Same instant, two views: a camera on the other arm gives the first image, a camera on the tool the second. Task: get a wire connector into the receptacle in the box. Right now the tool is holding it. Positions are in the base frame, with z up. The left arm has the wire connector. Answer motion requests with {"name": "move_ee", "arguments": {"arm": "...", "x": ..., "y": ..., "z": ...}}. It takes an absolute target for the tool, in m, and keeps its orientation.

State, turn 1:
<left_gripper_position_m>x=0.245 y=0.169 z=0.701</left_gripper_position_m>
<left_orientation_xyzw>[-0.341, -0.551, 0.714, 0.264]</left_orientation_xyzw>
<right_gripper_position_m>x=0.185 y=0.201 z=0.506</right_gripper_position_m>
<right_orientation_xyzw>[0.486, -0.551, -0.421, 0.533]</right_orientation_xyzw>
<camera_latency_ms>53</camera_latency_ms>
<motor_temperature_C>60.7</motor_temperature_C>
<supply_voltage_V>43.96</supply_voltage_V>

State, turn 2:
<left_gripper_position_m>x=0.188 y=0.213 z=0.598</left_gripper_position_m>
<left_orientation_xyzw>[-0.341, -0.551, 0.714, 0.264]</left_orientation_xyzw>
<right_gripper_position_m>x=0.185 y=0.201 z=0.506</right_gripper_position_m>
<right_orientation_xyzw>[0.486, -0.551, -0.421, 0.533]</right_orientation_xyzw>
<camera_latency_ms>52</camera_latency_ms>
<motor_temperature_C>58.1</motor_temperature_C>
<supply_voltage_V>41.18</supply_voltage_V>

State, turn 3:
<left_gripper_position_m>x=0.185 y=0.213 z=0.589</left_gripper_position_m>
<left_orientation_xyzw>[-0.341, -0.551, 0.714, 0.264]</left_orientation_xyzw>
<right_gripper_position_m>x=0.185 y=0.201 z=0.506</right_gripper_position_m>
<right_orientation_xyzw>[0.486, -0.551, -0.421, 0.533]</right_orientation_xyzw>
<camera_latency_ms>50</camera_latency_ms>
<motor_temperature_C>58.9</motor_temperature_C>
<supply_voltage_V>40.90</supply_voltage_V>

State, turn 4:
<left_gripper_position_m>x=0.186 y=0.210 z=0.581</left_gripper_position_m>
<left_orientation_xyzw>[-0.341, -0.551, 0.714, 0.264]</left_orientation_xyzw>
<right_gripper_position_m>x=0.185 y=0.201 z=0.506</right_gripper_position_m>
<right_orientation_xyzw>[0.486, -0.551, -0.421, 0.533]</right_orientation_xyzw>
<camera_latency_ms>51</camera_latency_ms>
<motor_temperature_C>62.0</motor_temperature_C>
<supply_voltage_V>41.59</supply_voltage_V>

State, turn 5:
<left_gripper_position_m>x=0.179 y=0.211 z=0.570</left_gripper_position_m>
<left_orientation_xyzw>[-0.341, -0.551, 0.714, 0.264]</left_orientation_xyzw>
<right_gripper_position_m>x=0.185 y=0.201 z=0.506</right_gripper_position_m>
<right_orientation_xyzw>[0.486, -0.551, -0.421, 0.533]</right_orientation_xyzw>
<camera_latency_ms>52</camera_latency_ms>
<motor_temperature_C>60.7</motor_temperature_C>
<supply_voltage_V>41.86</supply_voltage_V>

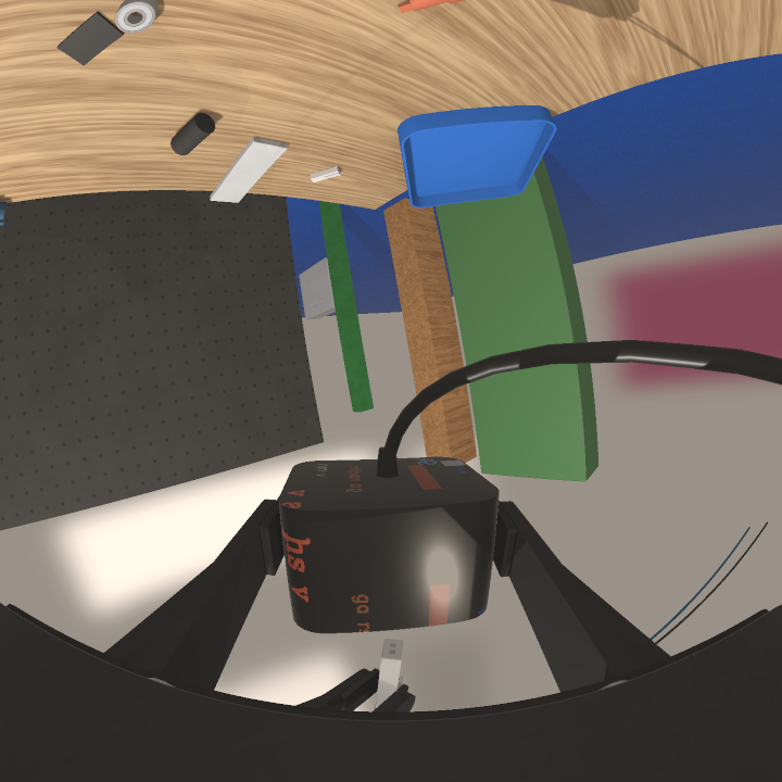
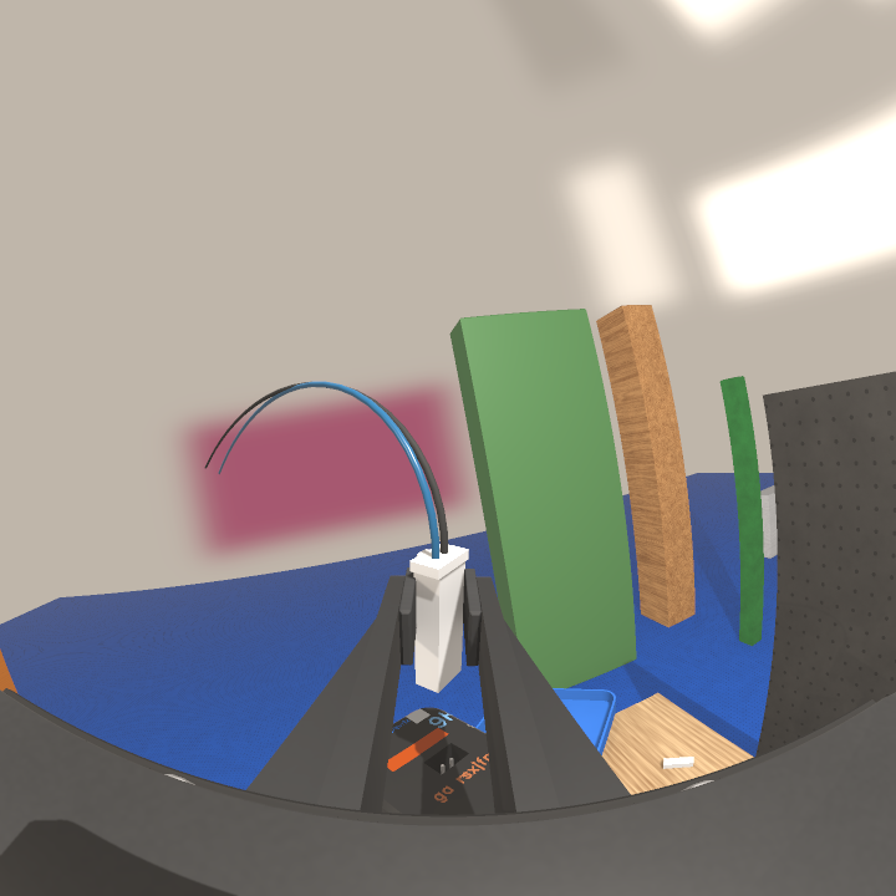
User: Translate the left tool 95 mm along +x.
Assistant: {"name": "move_ee", "arguments": {"arm": "left", "x": 0.274, "y": 0.211, "z": 0.570}}
